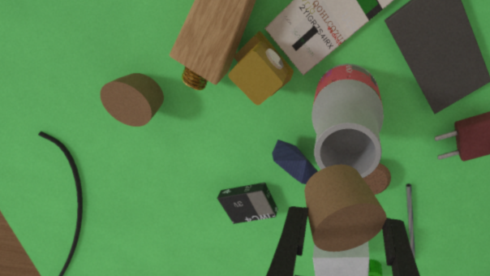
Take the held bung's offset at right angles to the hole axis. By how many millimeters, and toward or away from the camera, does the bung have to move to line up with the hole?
3.7 mm away from the camera.
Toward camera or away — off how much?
3.7 mm toward the camera.
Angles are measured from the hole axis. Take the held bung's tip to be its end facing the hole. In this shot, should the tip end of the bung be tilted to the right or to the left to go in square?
It should be tilted to the right.
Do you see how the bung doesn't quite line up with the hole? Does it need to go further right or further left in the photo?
It needs to go further right.
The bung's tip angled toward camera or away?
toward
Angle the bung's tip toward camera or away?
away
